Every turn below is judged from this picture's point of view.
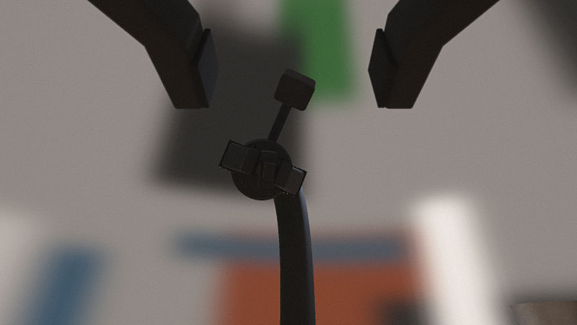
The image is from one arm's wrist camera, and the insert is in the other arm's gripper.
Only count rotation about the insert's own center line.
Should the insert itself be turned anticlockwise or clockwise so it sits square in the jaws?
clockwise
